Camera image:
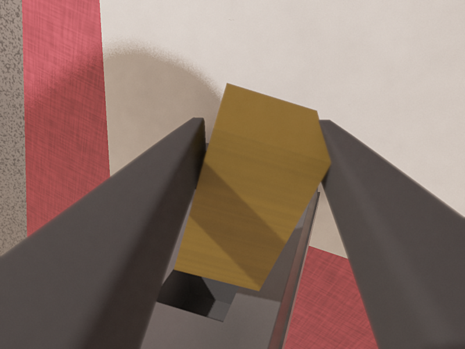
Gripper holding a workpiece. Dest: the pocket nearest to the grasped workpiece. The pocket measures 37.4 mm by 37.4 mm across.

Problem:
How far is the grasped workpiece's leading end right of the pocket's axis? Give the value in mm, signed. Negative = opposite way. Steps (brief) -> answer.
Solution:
Tip at (222, 246), pocket at (202, 282)
Gap along the axis ≈ 27.7 mm
Pushed straight in, it lands at (223, 290)
Its miss has a component of 20.5 px right
Scale that way ≈ 1.99 px/mm
Offset = 20.5 / 1.99 = 10.3 mm
Answer: 10.3
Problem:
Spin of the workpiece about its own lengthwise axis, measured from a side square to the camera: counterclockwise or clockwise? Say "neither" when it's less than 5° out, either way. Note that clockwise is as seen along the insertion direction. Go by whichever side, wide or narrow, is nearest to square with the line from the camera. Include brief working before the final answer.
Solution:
Across its tip, its midline runs from (183, 236) to (260, 256)
Square to the camera, that would run from (185, 231) to (259, 262)
So it's rolled about 10° counterclockwise
Answer: counterclockwise
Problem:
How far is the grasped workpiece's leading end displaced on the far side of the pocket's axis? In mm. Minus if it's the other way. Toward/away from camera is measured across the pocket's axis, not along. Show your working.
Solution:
Tip at (222, 246), pocket at (202, 282)
Gap along the axis ≈ 27.7 mm
Pushed straight in, it lands at (223, 290)
Its miss has a component of 9.8 px towards the camera
Scale that way ≈ 1.5 px/mm
Offset = 9.8 / 1.5 = 6.5 mm
Answer: -6.5
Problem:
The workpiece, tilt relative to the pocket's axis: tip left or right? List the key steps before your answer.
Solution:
Tip at (222, 246)
50 mm back along its center line: (256, 160)
If it were straight, that would be at (219, 145)
The difference has a component of 34.2 px right
At about 2.62 px/mm, that's 34.2 / 2.62 = 13.1 mm
Its back end leans asin(13.1 / 50) = 15° that way, so its tip points left
Answer: left
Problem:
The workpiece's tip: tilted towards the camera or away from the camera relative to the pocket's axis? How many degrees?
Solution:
11° away
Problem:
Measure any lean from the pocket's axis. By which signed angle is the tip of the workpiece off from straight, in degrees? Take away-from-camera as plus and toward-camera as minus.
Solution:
+11°
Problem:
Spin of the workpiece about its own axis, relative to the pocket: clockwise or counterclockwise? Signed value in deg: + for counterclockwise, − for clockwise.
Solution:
16
